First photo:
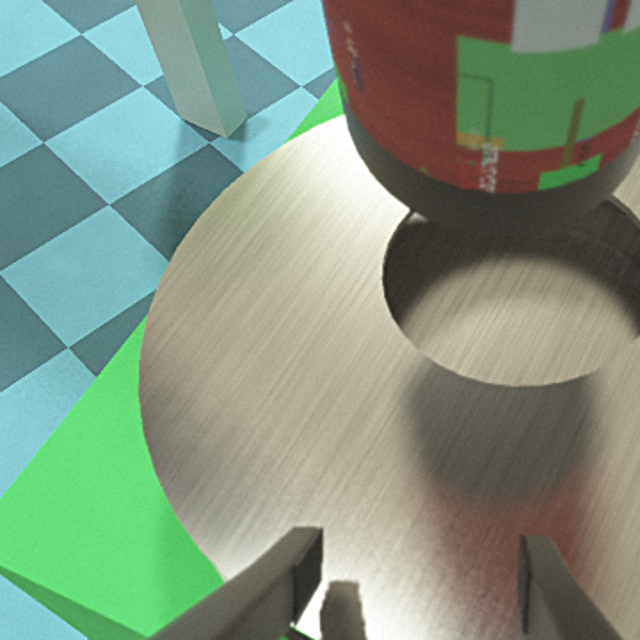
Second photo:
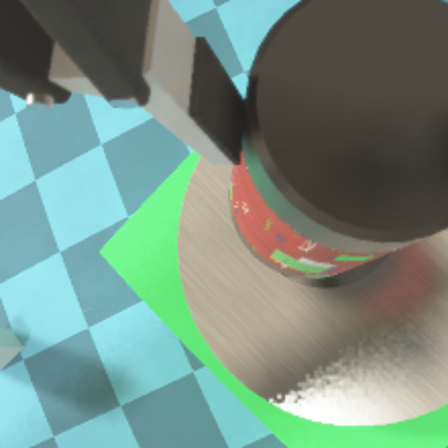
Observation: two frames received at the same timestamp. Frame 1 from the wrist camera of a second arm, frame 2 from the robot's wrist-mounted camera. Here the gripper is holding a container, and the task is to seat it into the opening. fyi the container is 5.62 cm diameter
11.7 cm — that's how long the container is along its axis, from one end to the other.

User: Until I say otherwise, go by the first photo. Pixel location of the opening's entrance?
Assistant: (521, 268)
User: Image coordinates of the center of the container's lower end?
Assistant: (497, 101)
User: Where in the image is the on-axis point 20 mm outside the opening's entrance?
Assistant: (522, 208)
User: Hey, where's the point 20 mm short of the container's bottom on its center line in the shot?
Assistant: (503, 28)
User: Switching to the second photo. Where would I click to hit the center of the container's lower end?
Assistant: (308, 199)
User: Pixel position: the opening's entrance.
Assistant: (325, 211)
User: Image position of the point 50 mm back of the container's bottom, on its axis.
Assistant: (331, 170)
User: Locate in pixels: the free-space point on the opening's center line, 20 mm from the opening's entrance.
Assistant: (319, 201)
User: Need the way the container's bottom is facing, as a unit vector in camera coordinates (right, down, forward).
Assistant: [-0.27, 0.18, 0.95]
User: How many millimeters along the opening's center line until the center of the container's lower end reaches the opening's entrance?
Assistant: 49.7 mm
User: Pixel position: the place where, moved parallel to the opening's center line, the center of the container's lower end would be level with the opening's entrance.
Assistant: (324, 223)
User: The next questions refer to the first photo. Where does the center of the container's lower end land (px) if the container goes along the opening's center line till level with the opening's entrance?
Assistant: (498, 273)
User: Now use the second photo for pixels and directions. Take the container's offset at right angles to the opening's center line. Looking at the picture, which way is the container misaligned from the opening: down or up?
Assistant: Down
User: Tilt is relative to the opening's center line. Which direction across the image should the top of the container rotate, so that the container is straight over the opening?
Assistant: Left
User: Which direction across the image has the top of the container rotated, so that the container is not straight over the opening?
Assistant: Right
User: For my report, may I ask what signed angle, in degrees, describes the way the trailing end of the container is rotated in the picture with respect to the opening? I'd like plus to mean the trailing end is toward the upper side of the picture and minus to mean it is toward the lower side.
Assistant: -1.7°
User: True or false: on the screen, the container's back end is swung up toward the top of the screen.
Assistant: False
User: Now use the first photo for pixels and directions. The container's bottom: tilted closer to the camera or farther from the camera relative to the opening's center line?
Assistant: Farther
